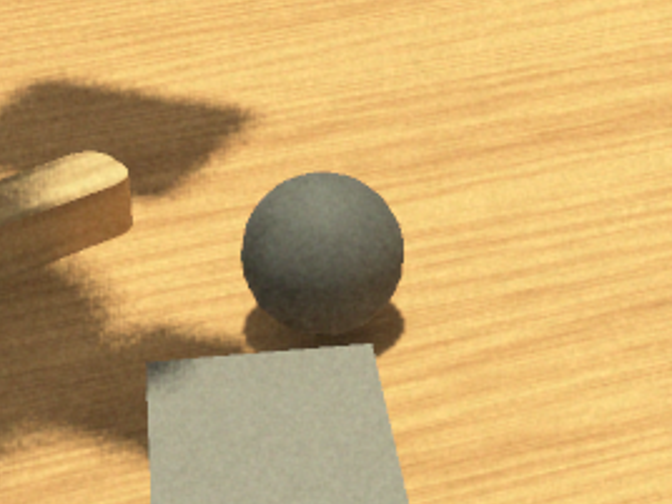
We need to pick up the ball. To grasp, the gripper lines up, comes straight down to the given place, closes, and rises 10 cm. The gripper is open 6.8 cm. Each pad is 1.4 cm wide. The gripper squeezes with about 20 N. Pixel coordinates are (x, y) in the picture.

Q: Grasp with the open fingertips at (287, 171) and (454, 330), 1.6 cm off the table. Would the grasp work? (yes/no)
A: yes
